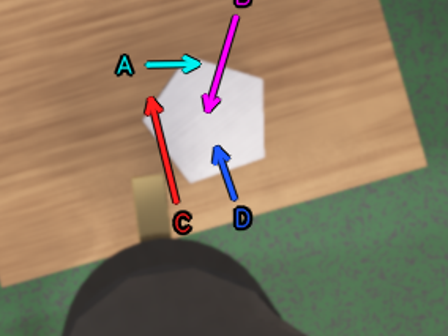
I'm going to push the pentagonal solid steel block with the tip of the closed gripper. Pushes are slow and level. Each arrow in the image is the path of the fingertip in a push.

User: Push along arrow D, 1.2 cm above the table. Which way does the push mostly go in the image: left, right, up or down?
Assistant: up

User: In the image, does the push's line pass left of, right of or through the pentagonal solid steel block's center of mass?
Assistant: Through it

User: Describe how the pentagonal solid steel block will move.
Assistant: It slides along with almost no turn.
